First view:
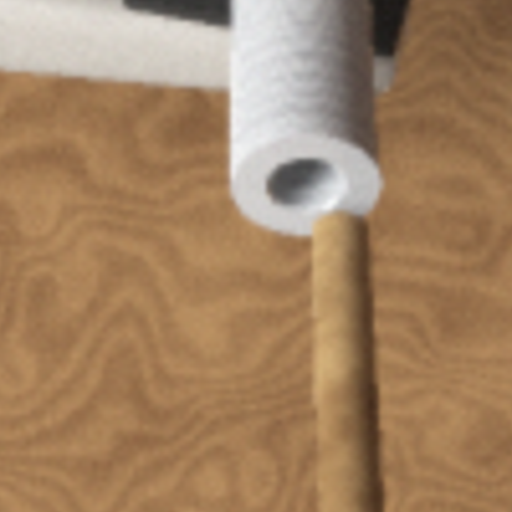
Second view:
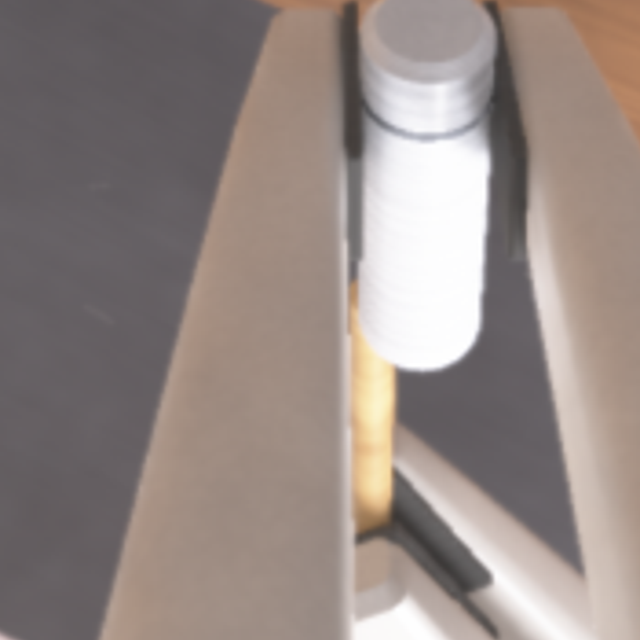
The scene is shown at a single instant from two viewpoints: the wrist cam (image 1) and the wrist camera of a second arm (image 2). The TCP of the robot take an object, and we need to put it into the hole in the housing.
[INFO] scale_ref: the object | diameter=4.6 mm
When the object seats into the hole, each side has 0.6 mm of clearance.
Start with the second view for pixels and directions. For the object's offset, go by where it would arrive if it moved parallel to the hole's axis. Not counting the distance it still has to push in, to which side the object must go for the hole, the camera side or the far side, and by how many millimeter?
To the camera side, 2.5 mm.
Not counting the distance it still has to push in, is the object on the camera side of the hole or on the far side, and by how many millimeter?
On the far side, 2.5 mm.
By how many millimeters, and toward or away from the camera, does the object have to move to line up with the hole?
2.5 mm toward the camera.
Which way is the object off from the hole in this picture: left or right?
left
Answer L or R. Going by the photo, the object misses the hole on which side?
L
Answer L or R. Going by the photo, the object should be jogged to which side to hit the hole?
R
